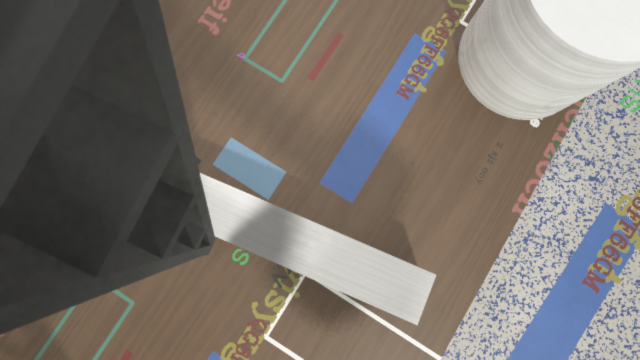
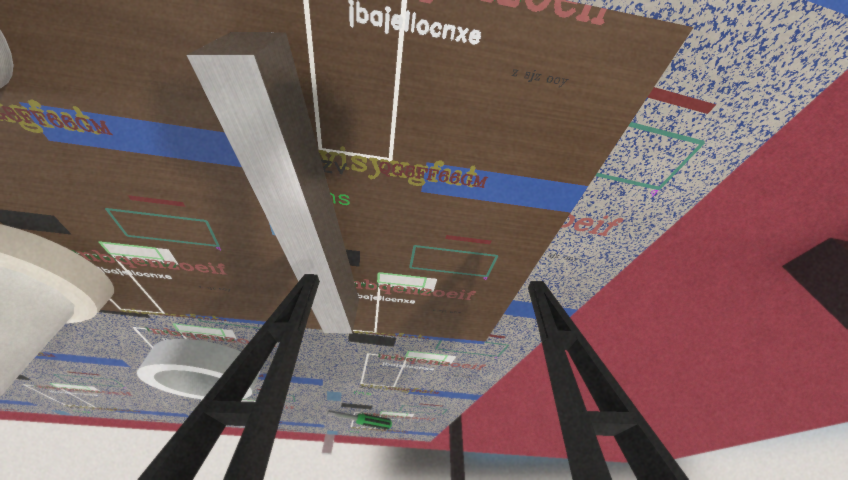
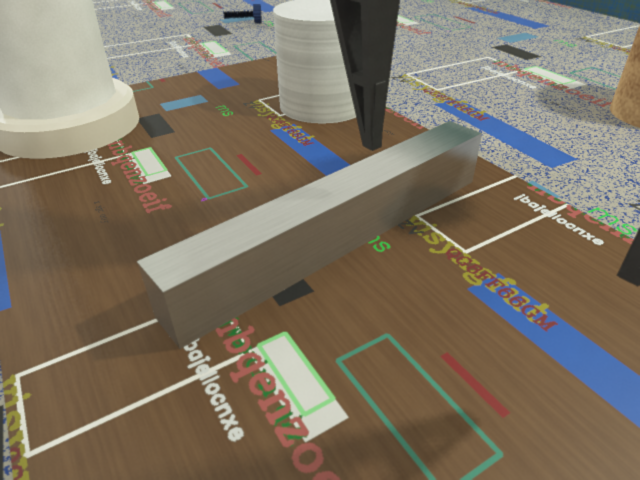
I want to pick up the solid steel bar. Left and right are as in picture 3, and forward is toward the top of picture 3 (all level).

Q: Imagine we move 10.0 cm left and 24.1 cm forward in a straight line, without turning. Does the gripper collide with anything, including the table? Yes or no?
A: Yes
